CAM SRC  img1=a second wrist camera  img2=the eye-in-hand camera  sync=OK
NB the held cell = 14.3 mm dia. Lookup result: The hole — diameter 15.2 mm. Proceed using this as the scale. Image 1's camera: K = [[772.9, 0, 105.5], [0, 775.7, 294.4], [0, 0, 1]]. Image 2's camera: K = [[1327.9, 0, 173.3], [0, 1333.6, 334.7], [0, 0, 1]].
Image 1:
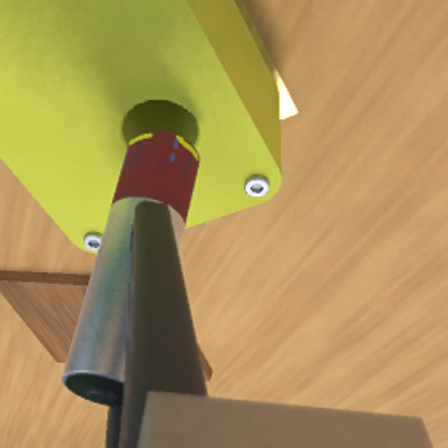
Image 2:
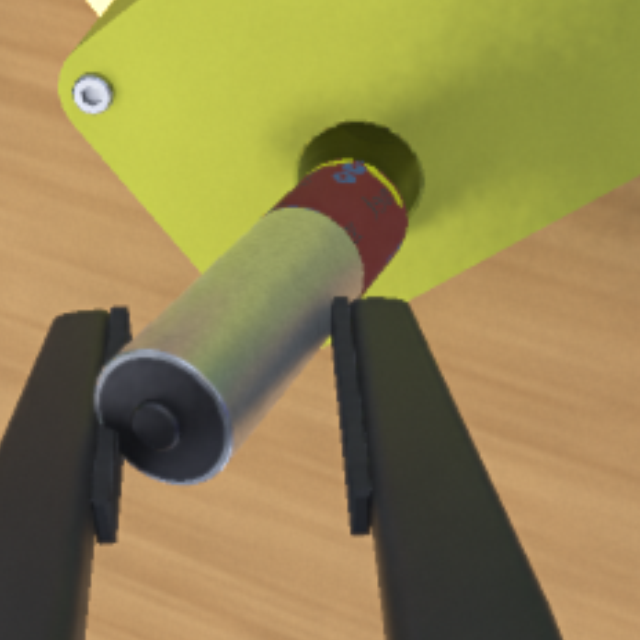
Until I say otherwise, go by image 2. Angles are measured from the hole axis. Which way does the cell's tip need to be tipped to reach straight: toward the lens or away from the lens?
Toward the lens, by 2°.
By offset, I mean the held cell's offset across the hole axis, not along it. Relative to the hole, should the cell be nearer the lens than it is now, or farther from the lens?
Nearer
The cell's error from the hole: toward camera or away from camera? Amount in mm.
Away from camera, 1.3 mm.
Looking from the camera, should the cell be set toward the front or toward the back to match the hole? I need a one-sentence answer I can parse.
It should be set toward the front.
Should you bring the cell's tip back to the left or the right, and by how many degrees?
The left, 14°
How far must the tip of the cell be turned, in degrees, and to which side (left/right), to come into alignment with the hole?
14 degrees, left
